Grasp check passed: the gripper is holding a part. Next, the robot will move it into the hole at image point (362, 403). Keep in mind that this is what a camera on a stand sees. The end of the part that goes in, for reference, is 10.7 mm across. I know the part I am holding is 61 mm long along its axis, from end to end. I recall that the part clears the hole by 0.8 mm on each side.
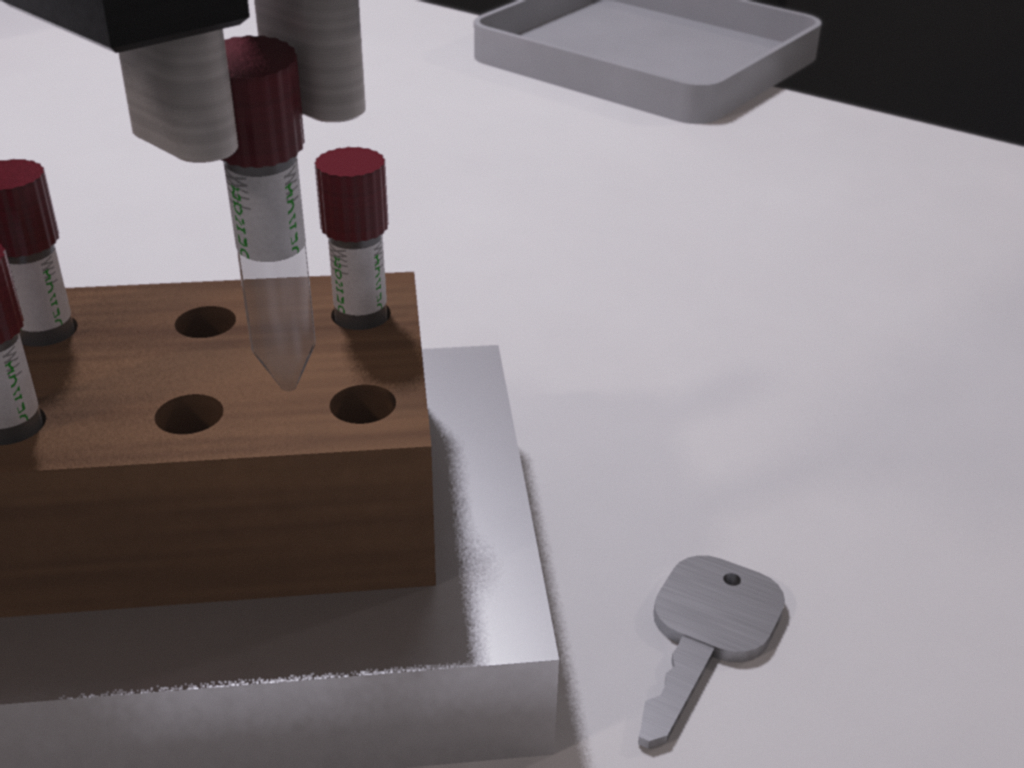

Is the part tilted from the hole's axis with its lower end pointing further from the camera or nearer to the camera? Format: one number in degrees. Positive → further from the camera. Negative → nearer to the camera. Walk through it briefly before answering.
Lower end at (288, 386)
50 mm back along its center line: (256, 127)
If it were straight, that would be at (256, 110)
The difference has a component of 14.2 px nearer to the camera
At about 2.68 px/mm, that's 14.2 / 2.68 = 5.3 mm
Its tail end leans asin(5.3 / 50) = 6° that way, so its lower end points further from the camera
Final answer: 6

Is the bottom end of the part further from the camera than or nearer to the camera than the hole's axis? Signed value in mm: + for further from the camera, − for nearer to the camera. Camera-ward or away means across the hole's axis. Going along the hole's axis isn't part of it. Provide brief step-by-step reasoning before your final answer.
Lower end at (288, 386), hole at (362, 403)
Gap along the axis ≈ 10.9 mm
Pushed straight in, it lands at (294, 436)
Its miss has a component of 25.6 px nearer to the camera
Scale that way ≈ 3.3 px/mm
Offset = 25.6 / 3.3 = 7.8 mm
Final answer: -7.8

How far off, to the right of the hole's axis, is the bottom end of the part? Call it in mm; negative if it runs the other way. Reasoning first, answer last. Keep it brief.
Lower end at (288, 386), hole at (362, 403)
Gap along the axis ≈ 10.9 mm
Pushed straight in, it lands at (294, 436)
Its miss has a component of 71.0 px to the left
Scale that way ≈ 5.59 px/mm
Offset = 71.0 / 5.59 = 12.7 mm
Final answer: -12.7

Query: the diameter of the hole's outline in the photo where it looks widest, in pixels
67

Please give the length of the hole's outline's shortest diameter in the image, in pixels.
39

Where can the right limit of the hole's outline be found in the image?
(396, 400)

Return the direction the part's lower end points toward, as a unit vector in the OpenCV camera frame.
[-0.03, 0.75, 0.66]
